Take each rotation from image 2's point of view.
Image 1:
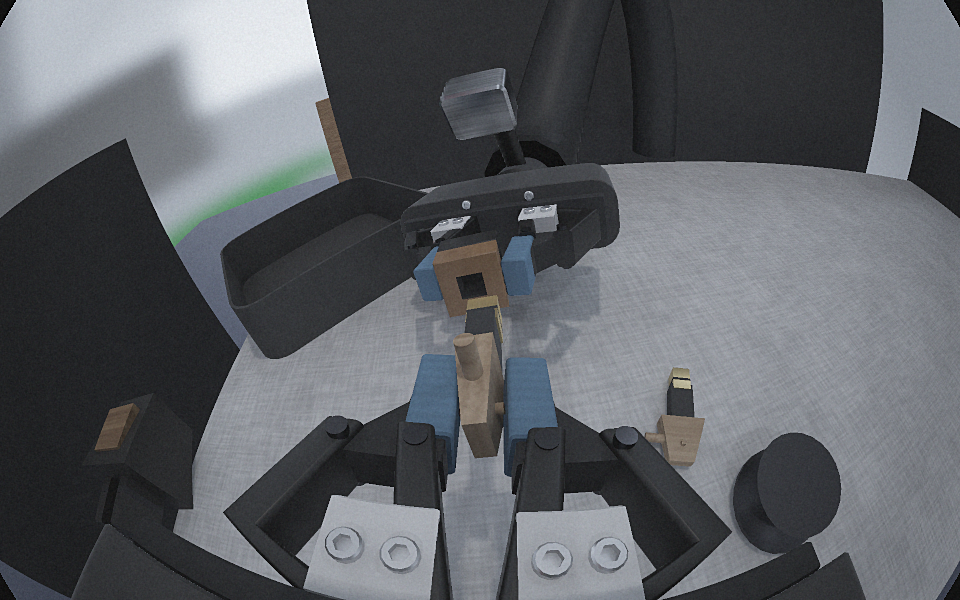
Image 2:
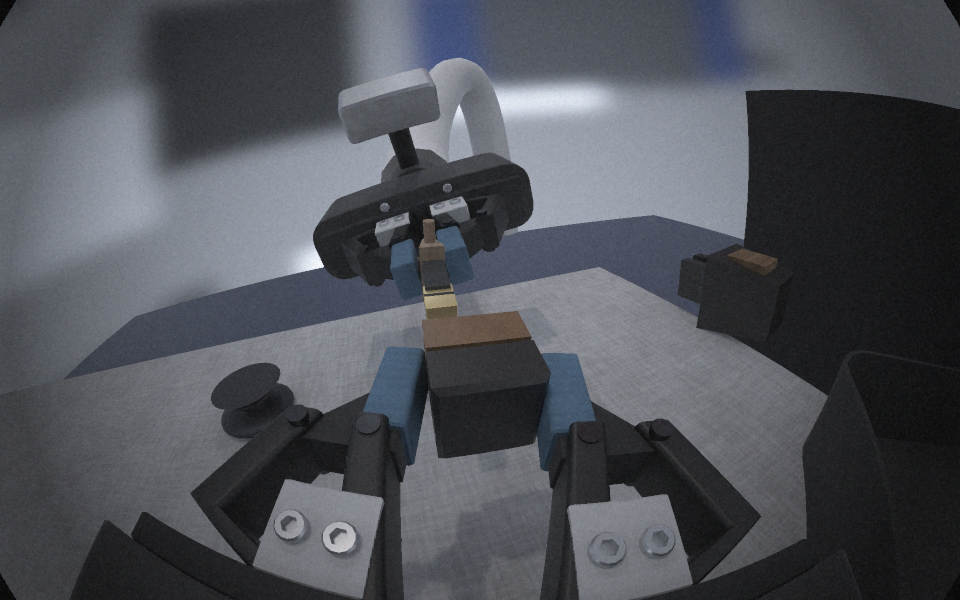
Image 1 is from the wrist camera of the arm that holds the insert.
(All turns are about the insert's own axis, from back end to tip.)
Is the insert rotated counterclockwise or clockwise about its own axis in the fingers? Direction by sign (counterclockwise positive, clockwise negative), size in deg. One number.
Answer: -13

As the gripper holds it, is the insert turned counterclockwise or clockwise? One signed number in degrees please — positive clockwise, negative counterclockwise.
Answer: 13
